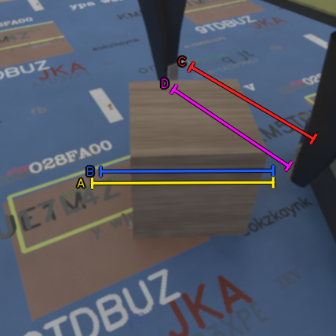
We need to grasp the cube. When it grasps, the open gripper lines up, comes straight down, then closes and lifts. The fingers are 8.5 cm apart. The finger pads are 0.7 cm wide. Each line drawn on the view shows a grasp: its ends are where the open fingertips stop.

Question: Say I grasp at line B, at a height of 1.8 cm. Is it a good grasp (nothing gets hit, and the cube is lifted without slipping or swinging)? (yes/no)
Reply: yes
